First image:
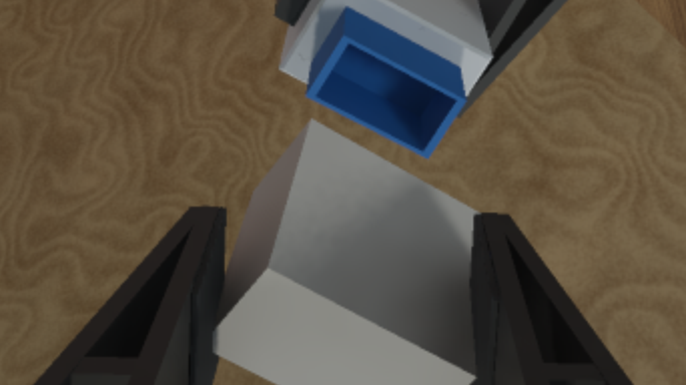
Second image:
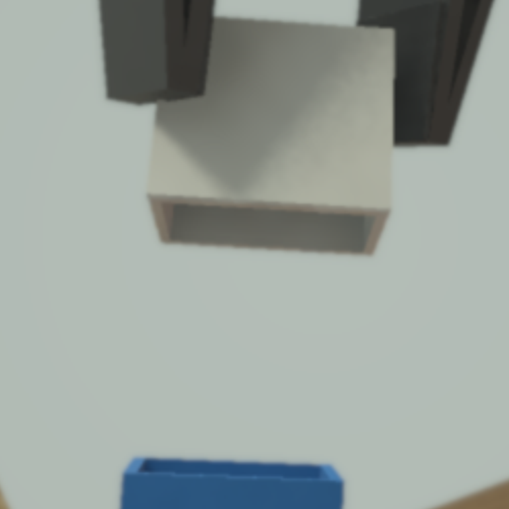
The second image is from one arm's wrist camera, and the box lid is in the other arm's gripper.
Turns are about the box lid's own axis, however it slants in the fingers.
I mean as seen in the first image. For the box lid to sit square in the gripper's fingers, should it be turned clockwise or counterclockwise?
counterclockwise
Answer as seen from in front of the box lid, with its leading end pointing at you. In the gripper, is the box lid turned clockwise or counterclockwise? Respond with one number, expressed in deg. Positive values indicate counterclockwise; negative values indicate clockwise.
+29
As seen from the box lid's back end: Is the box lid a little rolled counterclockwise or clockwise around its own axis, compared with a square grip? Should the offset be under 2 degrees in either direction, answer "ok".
clockwise
